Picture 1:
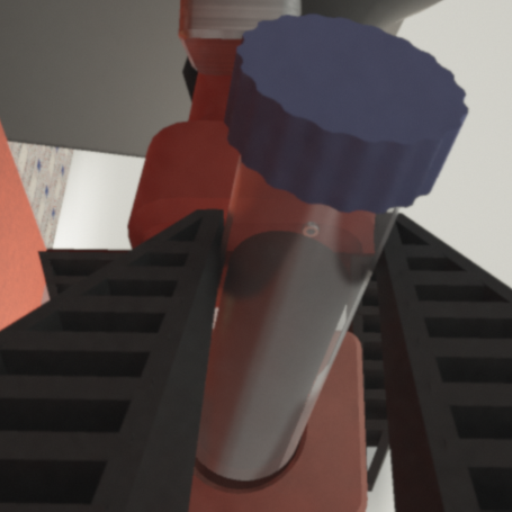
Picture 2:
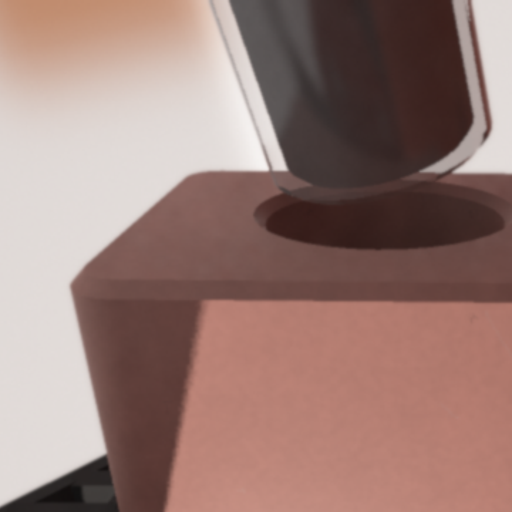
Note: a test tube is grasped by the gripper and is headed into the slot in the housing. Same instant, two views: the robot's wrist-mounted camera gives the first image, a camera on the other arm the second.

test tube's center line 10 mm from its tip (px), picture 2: (355, 51)

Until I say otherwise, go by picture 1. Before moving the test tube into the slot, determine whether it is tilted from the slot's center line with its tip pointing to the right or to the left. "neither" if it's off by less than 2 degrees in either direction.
left

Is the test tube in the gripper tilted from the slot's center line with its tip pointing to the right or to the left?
left

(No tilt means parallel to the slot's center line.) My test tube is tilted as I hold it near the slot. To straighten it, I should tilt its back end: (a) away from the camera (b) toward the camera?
b

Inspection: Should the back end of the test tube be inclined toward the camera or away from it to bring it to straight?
The back end should be inclined 8° toward the camera.
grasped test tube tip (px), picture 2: (383, 155)
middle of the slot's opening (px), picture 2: (385, 209)

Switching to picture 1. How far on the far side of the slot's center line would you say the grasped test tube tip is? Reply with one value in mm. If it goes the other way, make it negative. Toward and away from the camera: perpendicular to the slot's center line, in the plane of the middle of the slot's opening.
-1.9

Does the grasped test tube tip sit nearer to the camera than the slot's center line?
yes
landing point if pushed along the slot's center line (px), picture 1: (243, 435)
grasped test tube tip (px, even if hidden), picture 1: (241, 426)
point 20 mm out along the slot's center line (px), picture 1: (235, 385)
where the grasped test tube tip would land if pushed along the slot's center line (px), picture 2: (384, 204)
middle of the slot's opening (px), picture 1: (243, 425)
